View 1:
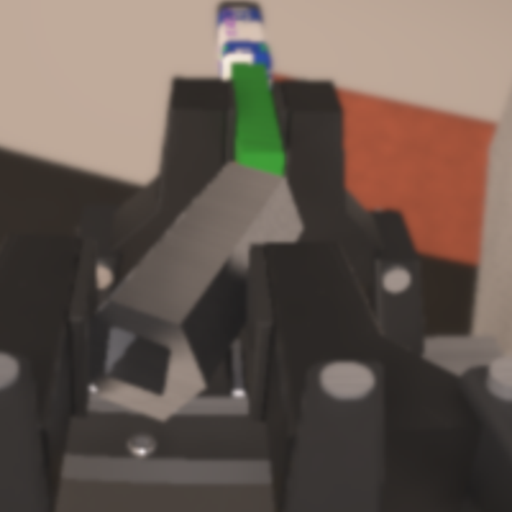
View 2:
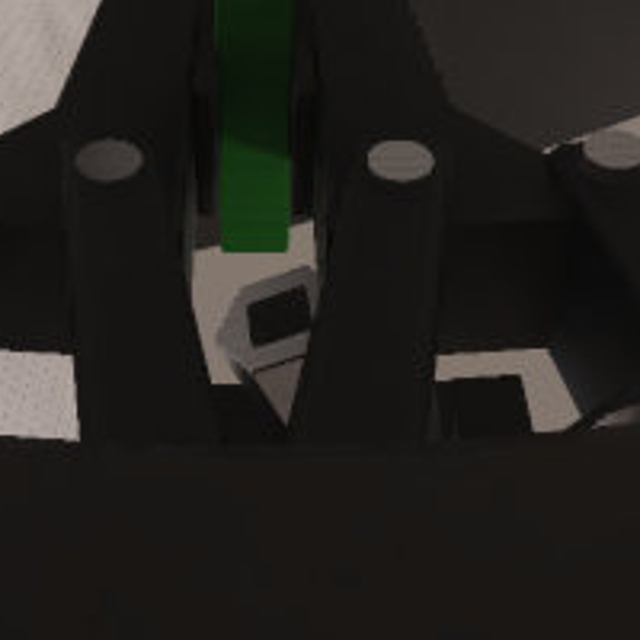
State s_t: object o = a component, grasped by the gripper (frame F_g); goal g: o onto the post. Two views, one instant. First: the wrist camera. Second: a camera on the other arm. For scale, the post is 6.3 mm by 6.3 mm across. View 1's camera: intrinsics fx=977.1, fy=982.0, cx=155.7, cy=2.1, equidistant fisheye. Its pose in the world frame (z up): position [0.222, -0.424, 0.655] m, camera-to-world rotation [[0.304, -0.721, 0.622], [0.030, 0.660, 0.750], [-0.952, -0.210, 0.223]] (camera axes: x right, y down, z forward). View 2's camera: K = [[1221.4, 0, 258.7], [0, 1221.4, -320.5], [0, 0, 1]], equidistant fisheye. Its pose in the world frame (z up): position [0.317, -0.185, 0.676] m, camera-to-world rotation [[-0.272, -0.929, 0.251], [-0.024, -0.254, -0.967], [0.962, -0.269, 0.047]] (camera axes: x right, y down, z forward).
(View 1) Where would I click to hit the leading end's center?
(250,211)
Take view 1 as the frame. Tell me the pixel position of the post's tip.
(261,172)
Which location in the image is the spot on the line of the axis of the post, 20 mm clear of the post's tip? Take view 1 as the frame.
(271,244)
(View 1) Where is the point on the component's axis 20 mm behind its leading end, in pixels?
(195,285)
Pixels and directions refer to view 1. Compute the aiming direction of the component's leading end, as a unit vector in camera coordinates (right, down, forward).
[0.39, -0.25, 0.89]
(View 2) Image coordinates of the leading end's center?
(279,316)
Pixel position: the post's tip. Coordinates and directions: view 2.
(254,230)
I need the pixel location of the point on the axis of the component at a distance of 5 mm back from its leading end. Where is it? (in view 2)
(296,344)
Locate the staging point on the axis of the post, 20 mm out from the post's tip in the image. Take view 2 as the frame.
(254,365)
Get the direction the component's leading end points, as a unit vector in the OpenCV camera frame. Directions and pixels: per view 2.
[-0.37, -0.88, -0.29]
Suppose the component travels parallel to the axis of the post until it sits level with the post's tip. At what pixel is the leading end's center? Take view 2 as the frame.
(280,222)
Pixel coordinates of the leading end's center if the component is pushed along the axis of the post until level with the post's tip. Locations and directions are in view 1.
(244,165)
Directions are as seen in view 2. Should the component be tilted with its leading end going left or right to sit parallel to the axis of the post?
Right
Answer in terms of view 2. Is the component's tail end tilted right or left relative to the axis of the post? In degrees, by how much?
22° right
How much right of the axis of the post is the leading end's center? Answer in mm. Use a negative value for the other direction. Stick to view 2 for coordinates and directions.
+2.5
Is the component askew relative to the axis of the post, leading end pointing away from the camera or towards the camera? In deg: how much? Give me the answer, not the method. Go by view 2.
2° towards
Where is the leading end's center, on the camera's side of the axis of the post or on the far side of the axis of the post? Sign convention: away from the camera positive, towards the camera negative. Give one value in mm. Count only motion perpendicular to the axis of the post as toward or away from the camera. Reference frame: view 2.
+1.2
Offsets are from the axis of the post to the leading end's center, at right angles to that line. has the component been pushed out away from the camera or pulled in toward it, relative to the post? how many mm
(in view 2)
pushed out away from the camera, 1.2 mm
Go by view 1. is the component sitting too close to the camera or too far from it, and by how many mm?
too close to the camera, 1.5 mm
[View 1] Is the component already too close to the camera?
Yes
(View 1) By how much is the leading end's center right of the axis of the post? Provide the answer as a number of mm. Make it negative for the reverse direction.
-2.3
